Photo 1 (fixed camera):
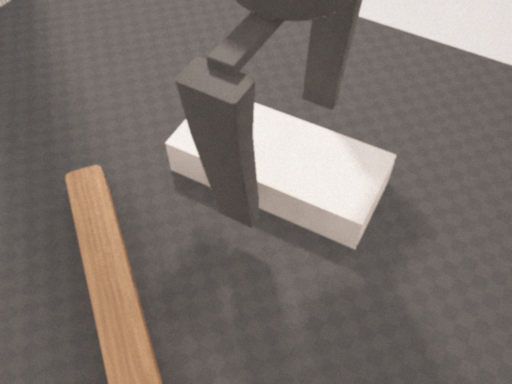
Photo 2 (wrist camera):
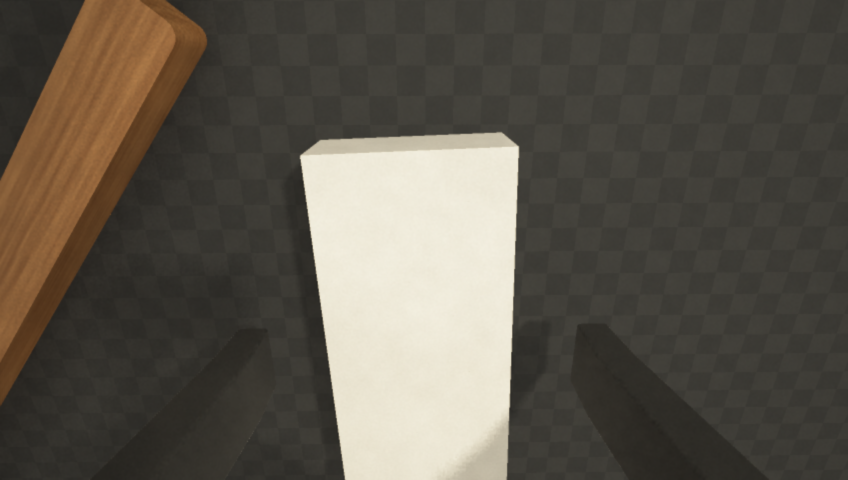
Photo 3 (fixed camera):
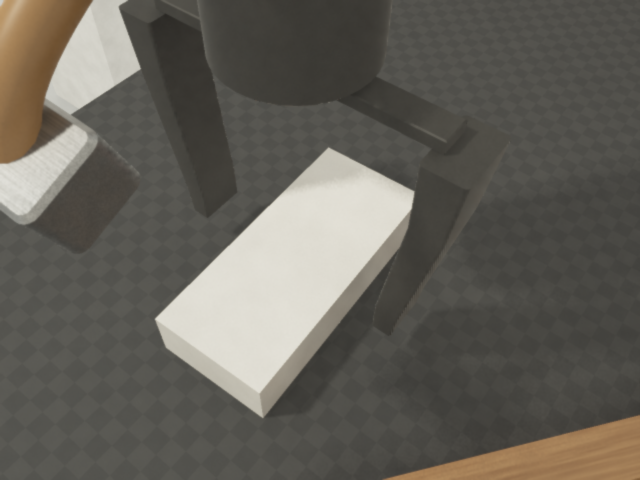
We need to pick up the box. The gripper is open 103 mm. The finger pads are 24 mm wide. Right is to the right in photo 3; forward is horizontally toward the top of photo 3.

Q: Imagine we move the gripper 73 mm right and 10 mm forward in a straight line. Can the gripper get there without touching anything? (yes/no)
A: no
